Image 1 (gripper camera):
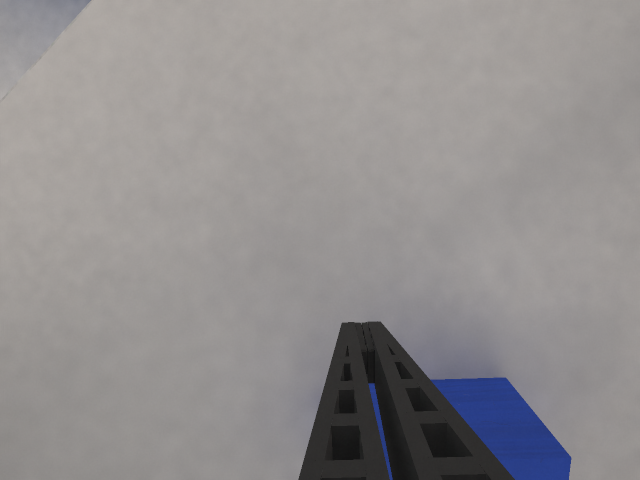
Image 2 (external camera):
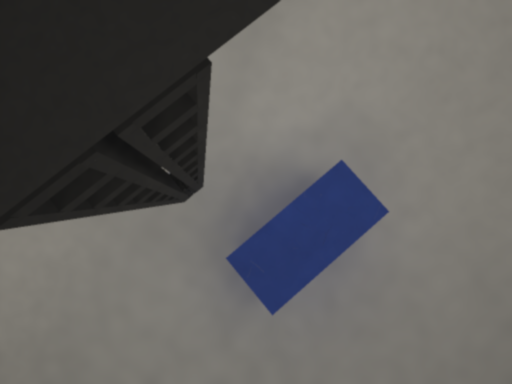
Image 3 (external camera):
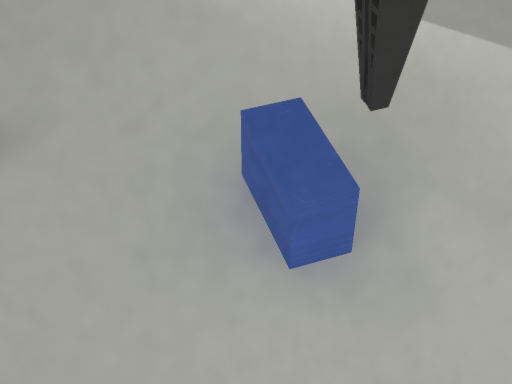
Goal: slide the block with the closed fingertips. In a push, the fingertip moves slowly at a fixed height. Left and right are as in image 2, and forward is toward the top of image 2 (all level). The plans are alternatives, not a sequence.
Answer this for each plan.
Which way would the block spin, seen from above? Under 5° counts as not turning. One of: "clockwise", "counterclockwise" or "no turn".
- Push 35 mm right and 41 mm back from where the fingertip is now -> counterclockwise
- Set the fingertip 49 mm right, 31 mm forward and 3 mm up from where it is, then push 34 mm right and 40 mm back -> clockwise
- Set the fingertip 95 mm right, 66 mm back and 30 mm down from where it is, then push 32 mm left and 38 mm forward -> no turn
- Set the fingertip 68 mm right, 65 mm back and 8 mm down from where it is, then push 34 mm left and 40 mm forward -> clockwise
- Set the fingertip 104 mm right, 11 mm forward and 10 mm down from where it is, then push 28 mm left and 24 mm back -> no turn
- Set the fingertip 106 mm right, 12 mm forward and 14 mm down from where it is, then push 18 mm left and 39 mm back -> clockwise
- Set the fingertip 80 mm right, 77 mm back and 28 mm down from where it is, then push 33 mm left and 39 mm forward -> clockwise
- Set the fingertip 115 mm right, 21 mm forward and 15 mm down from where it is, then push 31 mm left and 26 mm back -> no turn
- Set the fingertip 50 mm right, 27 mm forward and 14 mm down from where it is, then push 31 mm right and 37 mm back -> clockwise
